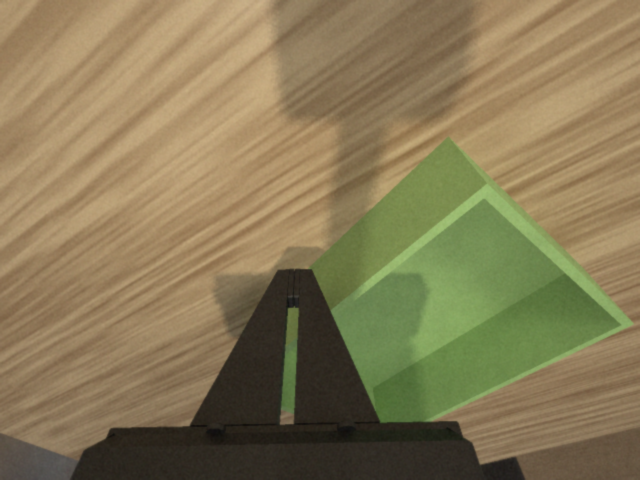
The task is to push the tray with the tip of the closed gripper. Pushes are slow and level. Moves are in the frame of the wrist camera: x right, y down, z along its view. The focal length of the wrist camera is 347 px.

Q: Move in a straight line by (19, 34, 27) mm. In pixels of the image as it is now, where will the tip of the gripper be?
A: (334, 332)

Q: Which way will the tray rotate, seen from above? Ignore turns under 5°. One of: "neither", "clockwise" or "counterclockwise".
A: counterclockwise

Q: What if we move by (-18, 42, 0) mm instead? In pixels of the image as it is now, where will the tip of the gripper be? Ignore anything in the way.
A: (254, 366)
